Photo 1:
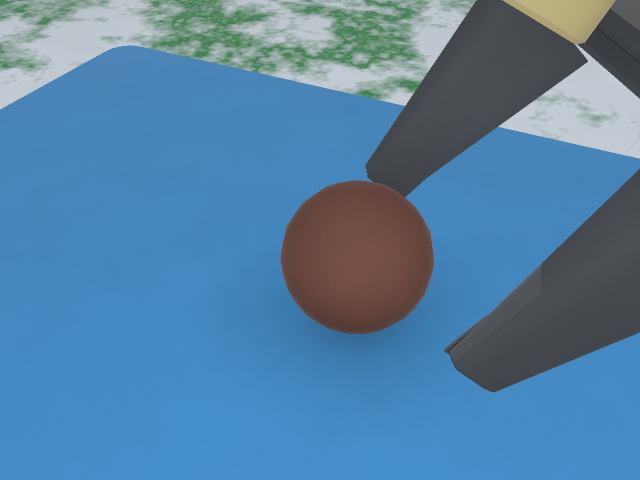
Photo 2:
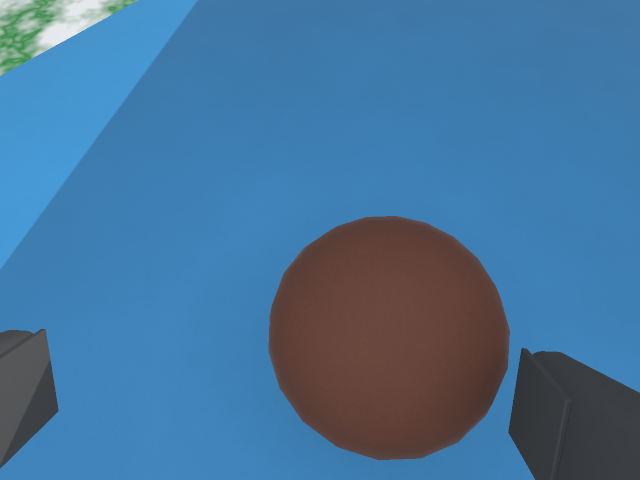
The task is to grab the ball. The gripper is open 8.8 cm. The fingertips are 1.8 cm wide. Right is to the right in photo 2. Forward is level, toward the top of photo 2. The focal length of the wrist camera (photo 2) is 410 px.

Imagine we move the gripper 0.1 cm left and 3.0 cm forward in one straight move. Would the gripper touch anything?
Yes.

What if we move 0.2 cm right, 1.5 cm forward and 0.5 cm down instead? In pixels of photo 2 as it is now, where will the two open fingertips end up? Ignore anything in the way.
(98, 306) and (500, 321)

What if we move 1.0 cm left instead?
(5, 371) and (461, 391)

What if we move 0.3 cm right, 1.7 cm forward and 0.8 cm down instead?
(108, 304) and (495, 318)
